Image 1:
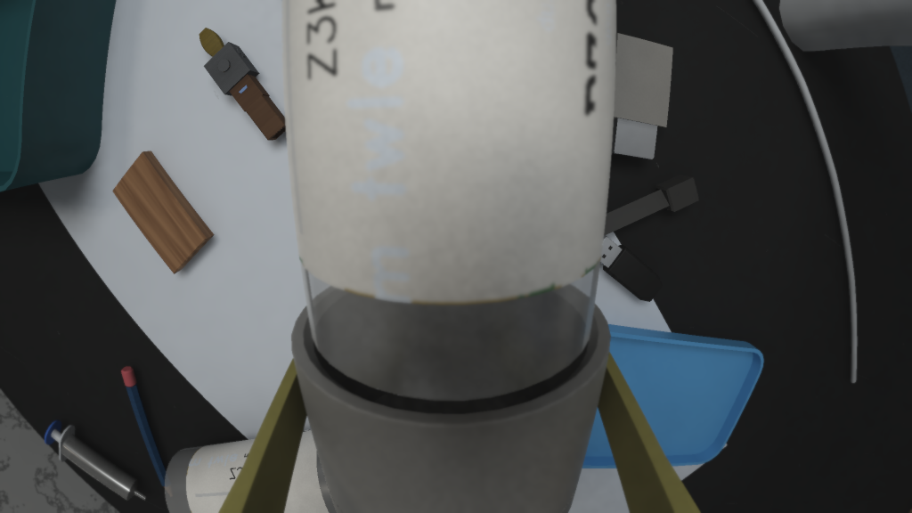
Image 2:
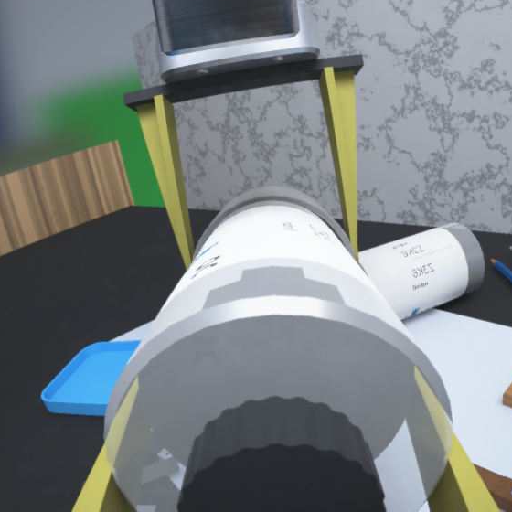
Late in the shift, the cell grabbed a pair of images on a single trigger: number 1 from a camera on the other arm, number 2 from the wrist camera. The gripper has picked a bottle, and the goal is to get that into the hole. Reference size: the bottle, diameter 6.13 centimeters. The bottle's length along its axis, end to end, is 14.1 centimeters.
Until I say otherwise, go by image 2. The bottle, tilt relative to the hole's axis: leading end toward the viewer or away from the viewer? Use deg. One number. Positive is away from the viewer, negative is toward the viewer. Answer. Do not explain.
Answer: 0
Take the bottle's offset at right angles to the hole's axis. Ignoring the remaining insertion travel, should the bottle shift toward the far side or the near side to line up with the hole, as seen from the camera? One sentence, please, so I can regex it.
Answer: It should shift toward the far side.
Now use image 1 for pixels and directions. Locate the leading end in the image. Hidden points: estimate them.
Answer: (451, 317)
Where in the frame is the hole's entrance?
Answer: (450, 315)
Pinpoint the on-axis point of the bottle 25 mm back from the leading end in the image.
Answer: (450, 208)
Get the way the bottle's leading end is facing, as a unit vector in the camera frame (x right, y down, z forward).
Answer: [0.00, 0.93, 0.37]
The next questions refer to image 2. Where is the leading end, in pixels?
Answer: (272, 270)
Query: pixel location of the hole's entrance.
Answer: (274, 280)
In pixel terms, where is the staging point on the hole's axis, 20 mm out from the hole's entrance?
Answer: (275, 294)
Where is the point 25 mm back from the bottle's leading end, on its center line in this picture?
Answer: (273, 287)
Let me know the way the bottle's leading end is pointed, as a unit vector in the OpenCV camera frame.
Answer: [-0.02, -0.22, 0.98]
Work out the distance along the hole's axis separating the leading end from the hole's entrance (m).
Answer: 0.002
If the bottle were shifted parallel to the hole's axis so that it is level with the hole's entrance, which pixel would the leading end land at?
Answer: (272, 269)
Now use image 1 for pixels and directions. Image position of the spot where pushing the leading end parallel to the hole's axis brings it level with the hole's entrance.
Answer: (451, 326)
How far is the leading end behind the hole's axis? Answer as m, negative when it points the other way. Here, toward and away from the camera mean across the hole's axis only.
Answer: -0.005
